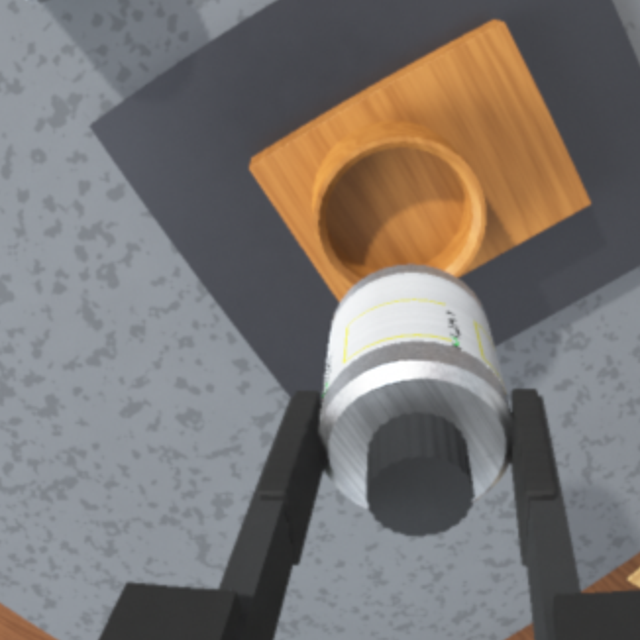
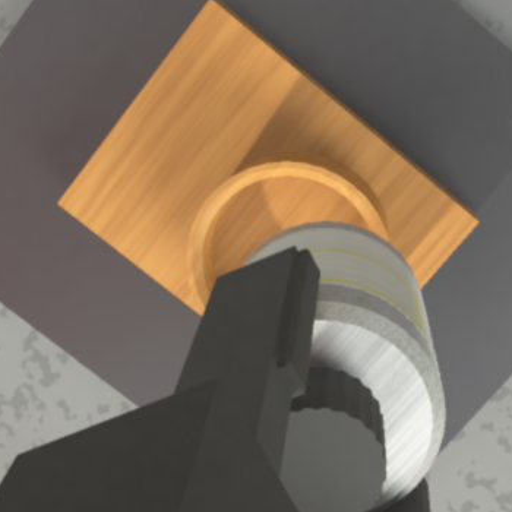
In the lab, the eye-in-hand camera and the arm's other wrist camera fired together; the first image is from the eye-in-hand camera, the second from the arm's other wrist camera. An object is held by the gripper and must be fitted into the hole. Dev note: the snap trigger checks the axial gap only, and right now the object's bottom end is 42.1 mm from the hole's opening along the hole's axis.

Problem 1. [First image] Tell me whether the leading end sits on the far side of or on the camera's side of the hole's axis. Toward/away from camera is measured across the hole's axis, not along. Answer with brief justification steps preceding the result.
The first image: leading end at [409, 332], hole at [400, 221]
The second image: leading end at [327, 309], hole at [288, 265]
Let g be the gap along the axis, d the offset away from the first image's camera, and s the offset to the right in the first image
s ≈ -6.3 mm
In the first image it looks 24.0 mm out along the axis: 0.35 g + 0.94 d + 0.04 s = 24.0
In the second image it looks 4.2 mm out along the axis: 0.25 g - 0.87 d - 0.42 s = 4.2
Solving: g = 41.8 mm, d = 10.2 mm
=> Far side
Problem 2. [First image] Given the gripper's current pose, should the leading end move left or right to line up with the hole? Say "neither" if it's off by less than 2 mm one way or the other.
Right
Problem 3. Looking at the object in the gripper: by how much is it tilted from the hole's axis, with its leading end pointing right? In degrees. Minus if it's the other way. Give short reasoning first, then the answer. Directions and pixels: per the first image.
Leading end at [409, 332]
50 mm back along its center line: [418, 474]
If it were straight, that would be at [449, 470]
The difference has a component of 30.6 px left
At about 5.94 px/mm, that's 30.6 / 5.94 = 5.2 mm
Its tail end leans asin(5.2 / 50) = 6° that way, so its leading end points right
=> +6
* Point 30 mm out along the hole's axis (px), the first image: [416, 264]
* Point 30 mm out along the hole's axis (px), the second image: [271, 298]
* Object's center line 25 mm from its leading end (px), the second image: [323, 366]
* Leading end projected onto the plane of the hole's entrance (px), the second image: [340, 260]
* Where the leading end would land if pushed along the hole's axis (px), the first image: [389, 261]
